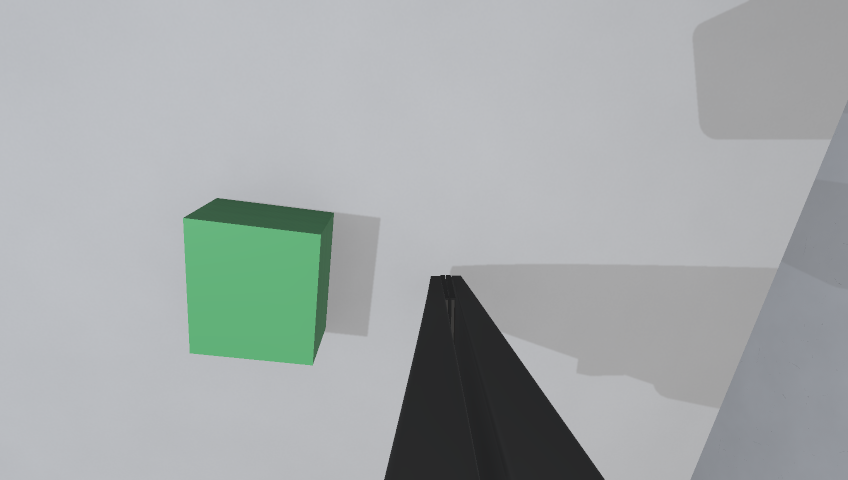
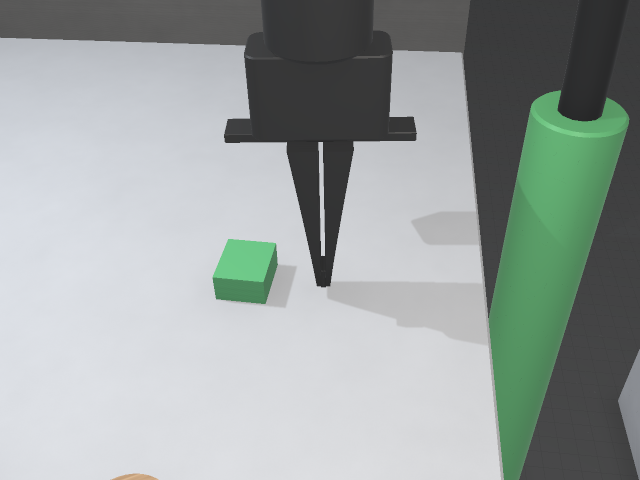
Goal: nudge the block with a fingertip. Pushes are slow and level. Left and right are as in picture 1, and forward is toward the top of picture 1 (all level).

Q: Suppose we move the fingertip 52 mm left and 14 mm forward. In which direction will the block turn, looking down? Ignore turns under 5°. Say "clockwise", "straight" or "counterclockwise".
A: counterclockwise

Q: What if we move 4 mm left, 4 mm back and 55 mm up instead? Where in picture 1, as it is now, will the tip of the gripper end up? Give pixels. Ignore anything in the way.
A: (447, 439)
